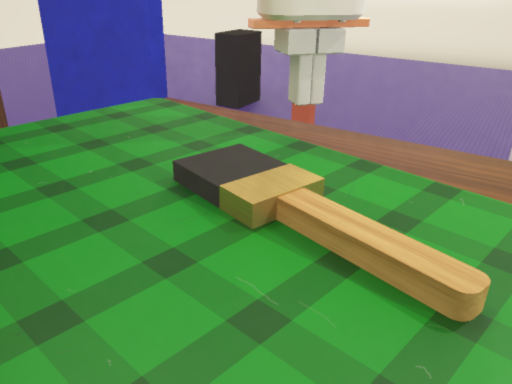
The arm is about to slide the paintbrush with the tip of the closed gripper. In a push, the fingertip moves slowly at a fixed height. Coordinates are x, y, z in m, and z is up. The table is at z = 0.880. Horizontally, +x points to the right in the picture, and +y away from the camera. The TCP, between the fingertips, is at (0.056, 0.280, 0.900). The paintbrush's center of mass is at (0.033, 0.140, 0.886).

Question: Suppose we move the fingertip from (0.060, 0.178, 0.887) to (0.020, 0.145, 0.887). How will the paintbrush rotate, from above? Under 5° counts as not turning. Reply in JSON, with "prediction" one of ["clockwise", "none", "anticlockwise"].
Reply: {"prediction": "anticlockwise"}
